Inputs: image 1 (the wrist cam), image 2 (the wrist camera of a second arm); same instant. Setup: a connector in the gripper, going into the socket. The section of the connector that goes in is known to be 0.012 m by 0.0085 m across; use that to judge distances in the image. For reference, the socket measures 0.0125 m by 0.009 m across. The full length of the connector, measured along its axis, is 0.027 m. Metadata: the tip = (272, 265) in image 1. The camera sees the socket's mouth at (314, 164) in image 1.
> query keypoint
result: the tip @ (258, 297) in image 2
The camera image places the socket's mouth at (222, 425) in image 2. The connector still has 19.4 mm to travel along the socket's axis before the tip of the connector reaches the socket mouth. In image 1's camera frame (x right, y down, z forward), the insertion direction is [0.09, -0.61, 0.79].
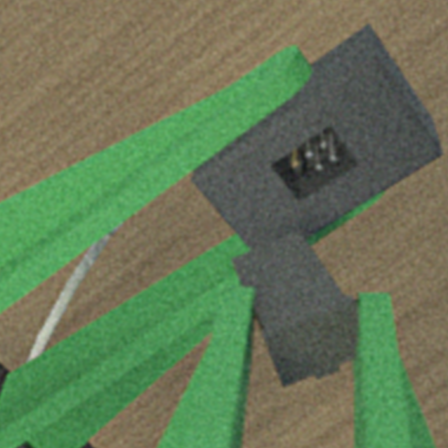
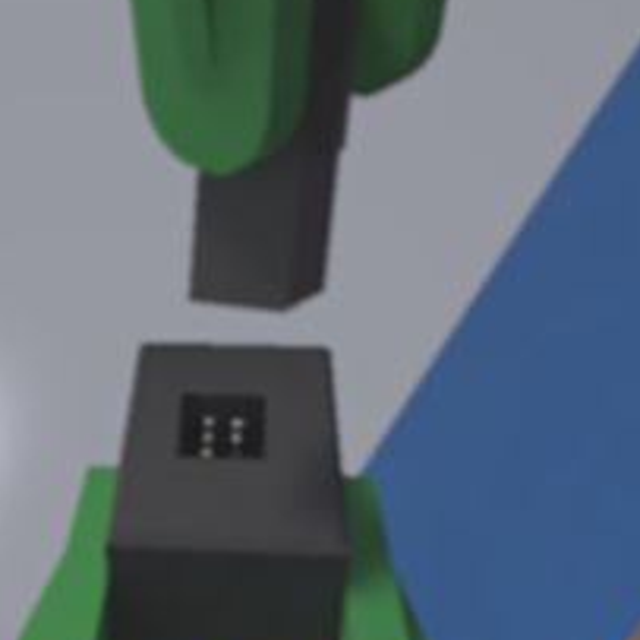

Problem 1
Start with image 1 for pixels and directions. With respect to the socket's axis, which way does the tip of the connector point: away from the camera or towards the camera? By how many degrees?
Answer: away, 7 deg

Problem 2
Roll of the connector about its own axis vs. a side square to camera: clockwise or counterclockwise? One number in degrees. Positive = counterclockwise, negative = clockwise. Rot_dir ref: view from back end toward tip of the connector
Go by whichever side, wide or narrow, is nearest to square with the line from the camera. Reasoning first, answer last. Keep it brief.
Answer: Across its tip, its midline runs from (238, 279) to (306, 251)
Square to the camera, that would run from (240, 284) to (304, 247)
So it's rolled about 9° clockwise
Answer: -9

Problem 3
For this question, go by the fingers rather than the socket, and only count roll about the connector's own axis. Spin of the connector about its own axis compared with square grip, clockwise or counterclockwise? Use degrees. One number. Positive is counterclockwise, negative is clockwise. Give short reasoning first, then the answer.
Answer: Across its tip, its midline runs from (238, 279) to (306, 251)
Square in the fingers, that would run from (236, 269) to (307, 262)
So it's rolled about 19° counterclockwise
Answer: 19

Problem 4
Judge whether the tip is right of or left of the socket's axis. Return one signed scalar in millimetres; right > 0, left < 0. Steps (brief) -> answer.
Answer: Tip at (272, 265), socket at (314, 164)
Gap along the axis ≈ 19.4 mm
Pushed straight in, it lands at (273, 208)
Its miss has a component of 41.4 px left
Scale that way ≈ 5.66 px/mm
Offset = 41.4 / 5.66 = 7.3 mm
Answer: -7.3

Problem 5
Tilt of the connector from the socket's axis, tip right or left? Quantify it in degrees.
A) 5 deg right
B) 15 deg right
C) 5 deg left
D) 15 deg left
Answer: D

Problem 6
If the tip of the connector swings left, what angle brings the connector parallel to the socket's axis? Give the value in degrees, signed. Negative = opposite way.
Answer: -15

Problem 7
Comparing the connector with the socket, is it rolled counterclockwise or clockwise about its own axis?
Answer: clockwise

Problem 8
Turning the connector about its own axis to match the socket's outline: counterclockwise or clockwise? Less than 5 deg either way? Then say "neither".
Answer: counterclockwise

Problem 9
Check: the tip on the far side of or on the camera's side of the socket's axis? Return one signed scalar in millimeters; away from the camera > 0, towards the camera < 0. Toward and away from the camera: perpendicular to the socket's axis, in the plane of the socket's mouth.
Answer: 8.3

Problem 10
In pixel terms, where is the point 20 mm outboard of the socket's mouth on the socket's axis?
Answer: (317, 221)

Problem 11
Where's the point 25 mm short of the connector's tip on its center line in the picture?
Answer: (314, 338)

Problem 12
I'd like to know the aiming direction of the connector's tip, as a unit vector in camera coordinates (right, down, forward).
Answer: [-0.16, -0.49, 0.86]

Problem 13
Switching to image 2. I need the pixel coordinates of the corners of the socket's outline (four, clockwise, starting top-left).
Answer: (181, 393), (266, 395), (267, 460), (175, 457)

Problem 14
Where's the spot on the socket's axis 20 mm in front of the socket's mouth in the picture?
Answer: (229, 240)

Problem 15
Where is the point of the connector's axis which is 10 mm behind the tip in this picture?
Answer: (269, 176)

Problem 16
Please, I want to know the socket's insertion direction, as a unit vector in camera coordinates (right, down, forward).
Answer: [0.03, 0.81, 0.59]

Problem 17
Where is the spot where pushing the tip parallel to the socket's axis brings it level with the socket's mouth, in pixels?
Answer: (248, 485)

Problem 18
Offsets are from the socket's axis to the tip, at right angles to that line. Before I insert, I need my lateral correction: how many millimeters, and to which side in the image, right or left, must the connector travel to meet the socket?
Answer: 2.8 mm, left

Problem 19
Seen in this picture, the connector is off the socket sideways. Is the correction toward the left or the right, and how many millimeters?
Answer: Toward the left, 2.8 mm
